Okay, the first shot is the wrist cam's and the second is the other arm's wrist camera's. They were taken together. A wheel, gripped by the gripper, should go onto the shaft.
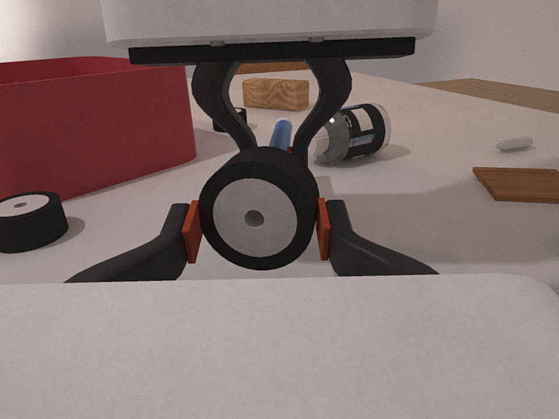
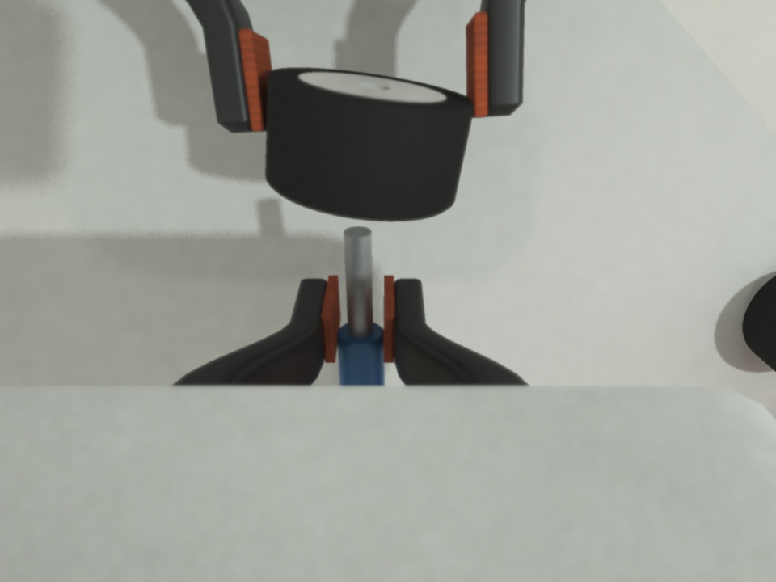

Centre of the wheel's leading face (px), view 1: [267, 196]
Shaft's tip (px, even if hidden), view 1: [271, 183]
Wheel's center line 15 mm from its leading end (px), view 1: [257, 213]
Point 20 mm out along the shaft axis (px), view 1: [267, 203]
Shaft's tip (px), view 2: [357, 231]
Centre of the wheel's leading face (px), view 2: [361, 187]
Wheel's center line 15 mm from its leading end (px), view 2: [370, 110]
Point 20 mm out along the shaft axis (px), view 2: [354, 133]
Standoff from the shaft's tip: 8.8 mm
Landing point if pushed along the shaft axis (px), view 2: [362, 227]
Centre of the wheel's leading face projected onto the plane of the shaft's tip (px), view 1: [269, 188]
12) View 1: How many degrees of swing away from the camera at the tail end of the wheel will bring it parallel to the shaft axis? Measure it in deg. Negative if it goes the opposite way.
-2
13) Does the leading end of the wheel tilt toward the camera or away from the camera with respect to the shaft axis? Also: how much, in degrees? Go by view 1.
Toward, 2°
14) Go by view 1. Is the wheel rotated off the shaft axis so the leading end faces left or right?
Right
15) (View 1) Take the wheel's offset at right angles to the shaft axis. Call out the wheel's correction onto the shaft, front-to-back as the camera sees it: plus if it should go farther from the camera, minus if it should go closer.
-2.3 mm
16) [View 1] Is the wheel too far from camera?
Yes
